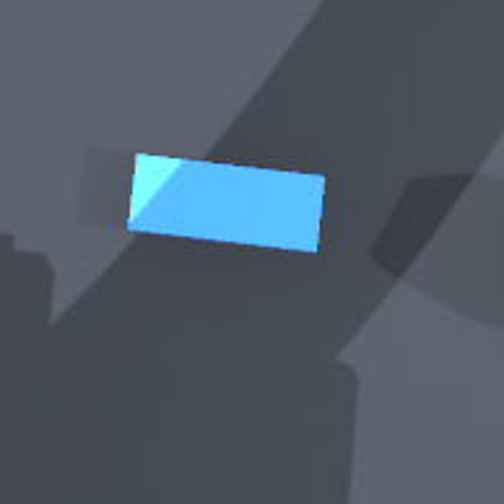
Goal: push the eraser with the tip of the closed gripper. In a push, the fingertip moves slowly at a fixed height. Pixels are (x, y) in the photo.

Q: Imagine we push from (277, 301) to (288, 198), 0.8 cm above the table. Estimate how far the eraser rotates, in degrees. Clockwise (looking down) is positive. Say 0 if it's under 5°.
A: -31
